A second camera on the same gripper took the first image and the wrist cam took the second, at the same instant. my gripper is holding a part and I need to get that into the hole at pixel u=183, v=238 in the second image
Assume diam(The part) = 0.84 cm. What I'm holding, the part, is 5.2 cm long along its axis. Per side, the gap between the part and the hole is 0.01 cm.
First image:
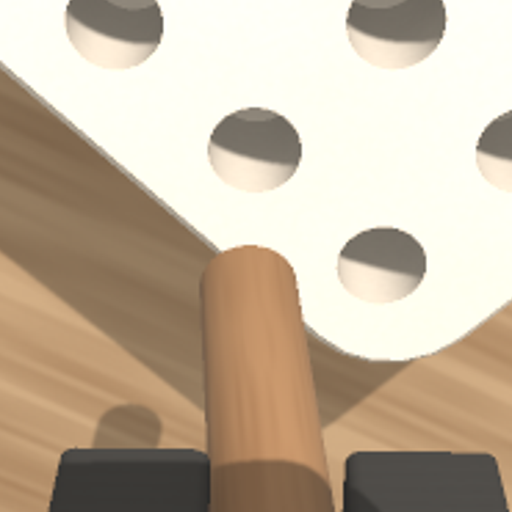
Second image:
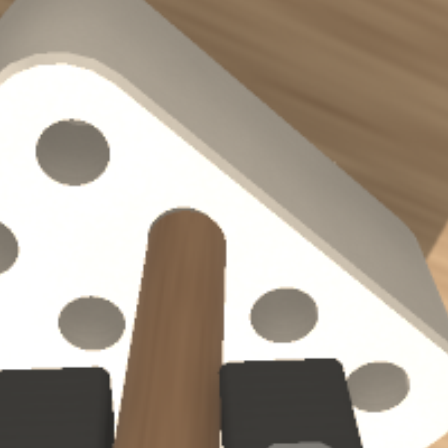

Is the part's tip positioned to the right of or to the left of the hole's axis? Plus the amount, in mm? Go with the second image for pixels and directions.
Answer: 0.4 mm right
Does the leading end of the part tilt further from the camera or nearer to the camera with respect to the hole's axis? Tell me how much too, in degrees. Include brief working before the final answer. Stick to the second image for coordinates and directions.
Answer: Leading end at [186, 245]
30 mm back along its center line: [168, 430]
If it were straight, that would be at [195, 440]
The difference has a component of 9.9 px nearer to the camera
At about 9.27 px/mm, that's 9.9 / 9.27 = 1.1 mm
Its rear end leans asin(1.1 / 30) = 2° that way, so its leading end points further from the camera
Answer: 2 degrees further
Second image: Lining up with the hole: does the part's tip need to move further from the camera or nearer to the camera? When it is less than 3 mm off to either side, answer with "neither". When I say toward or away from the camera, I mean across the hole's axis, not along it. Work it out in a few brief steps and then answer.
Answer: The second image: leading end at [186, 245], hole at [183, 238]
The first image: leading end at [248, 286], hole at [254, 150]
Let g be the gap along the axis, d the offset away from the second image's camera, and s the offset to the right in the second image
s ≈ 0.4 mm
In the second image it looks 0.8 mm out along the axis: 0.52 g + 0.85 d = 0.8
In the first image it looks 11.7 mm out along the axis: 0.42 g - 0.91 d + 0.01 s = 11.7
Solving: g = 12.9 mm, d = -6.9 mm
Answer: Further
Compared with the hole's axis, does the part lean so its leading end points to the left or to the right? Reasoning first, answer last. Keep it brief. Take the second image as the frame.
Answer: Leading end at [186, 245]
30 mm back along its center line: [168, 430]
If it were straight, that would be at [195, 440]
The difference has a component of 26.4 px to the left
At about 12.32 px/mm, that's 26.4 / 12.32 = 2.1 mm
Its rear end leans asin(2.1 / 30) = 4° that way, so its leading end points to the right
Answer: Right
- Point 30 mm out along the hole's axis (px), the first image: [250, 328]
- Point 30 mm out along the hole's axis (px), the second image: [189, 401]
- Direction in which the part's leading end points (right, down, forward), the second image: [0.11, -0.48, 0.87]
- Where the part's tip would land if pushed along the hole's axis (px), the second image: [184, 187]
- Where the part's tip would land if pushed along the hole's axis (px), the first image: [250, 217]
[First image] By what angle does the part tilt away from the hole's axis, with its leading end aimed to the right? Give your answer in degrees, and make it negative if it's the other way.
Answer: -4
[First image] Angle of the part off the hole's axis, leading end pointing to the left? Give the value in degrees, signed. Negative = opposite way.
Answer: 4
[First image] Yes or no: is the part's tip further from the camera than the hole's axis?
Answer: Yes
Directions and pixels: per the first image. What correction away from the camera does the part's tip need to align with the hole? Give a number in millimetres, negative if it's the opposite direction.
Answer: -6.9
